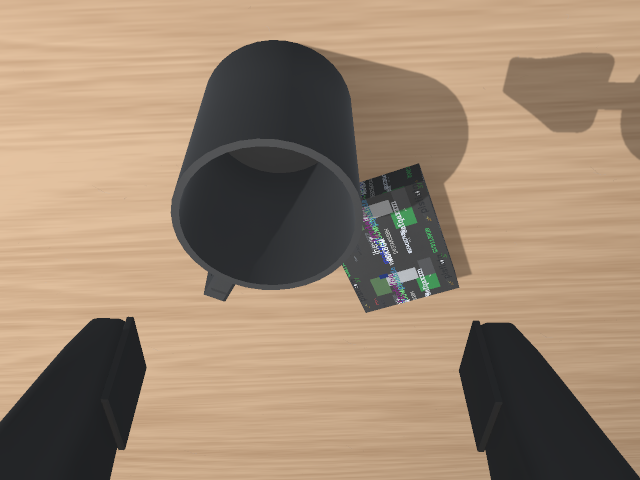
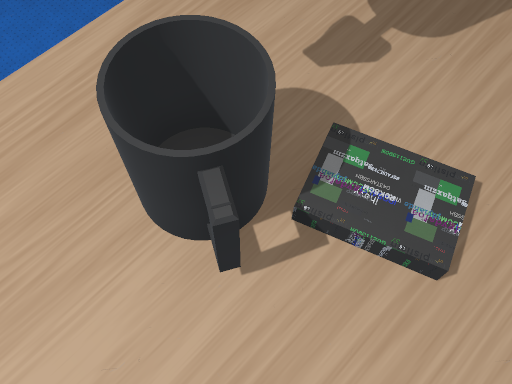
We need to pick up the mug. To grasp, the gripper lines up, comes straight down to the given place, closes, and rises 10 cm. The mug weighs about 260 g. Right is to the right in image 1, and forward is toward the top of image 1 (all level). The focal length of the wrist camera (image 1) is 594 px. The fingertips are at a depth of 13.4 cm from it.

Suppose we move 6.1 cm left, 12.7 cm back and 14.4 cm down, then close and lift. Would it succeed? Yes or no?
No

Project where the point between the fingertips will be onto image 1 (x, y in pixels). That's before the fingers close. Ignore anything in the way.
(199, 291)

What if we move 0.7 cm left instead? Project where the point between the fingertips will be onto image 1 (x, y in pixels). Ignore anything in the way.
(271, 344)

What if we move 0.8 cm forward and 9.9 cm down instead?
(306, 103)

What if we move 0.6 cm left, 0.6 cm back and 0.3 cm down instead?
(279, 350)

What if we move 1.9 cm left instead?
(221, 344)

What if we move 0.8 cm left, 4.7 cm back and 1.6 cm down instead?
(279, 405)

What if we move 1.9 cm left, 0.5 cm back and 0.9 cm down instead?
(225, 329)

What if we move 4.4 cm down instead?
(305, 222)

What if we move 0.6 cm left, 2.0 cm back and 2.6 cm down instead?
(284, 318)
